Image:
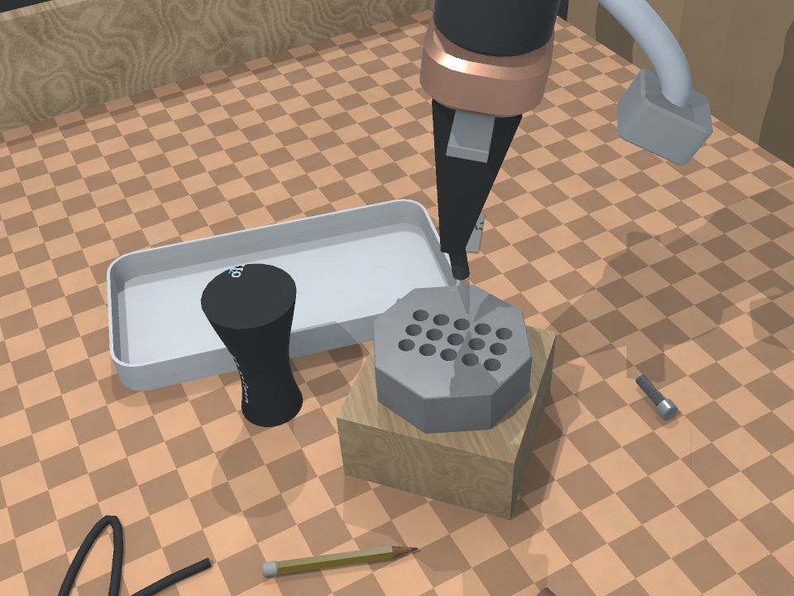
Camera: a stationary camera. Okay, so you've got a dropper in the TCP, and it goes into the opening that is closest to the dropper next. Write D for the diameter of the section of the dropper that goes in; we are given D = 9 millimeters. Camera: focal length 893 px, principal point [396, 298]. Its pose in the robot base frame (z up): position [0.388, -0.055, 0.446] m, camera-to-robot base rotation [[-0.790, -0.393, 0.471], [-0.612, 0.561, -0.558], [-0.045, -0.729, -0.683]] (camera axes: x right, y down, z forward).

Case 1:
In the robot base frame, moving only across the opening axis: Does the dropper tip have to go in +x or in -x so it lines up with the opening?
+x
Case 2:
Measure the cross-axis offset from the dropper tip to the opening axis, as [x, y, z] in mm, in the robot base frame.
[3.2, 1.7, 0.0]
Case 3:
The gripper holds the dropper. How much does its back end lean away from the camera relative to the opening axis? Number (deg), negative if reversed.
2
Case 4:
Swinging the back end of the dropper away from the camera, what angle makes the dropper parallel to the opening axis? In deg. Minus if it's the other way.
-2
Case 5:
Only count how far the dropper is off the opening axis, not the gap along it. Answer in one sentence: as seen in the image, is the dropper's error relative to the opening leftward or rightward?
Its error is rightward.
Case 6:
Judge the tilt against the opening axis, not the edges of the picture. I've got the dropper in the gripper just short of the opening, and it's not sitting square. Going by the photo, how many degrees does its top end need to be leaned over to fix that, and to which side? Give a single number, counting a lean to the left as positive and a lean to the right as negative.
-8°
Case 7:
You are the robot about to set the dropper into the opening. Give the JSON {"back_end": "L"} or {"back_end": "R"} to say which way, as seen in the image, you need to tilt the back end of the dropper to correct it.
{"back_end": "R"}
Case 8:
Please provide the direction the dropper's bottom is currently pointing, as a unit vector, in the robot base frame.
[-0.13, -0.05, -0.99]
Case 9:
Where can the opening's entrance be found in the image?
[461, 324]
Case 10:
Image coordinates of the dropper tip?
[467, 313]
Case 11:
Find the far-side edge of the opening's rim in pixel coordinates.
[461, 318]
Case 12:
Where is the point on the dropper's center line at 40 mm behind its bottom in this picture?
[459, 262]
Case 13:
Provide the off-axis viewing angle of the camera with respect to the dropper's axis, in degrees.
48°
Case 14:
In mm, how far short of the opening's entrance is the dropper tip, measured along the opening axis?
10.1 mm
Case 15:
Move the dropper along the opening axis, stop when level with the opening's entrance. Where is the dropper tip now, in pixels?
[467, 325]
